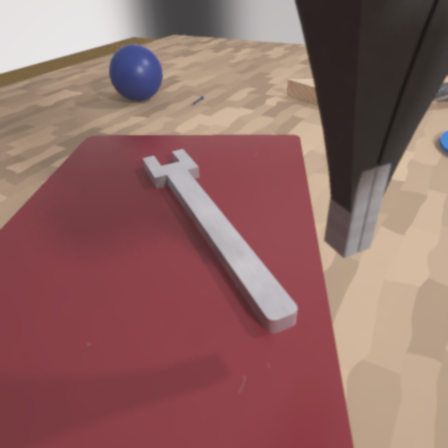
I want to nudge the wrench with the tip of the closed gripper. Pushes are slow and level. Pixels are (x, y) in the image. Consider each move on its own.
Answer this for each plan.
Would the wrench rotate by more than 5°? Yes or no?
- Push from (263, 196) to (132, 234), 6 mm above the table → Yes
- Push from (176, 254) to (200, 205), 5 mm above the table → No
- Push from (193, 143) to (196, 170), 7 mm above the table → No
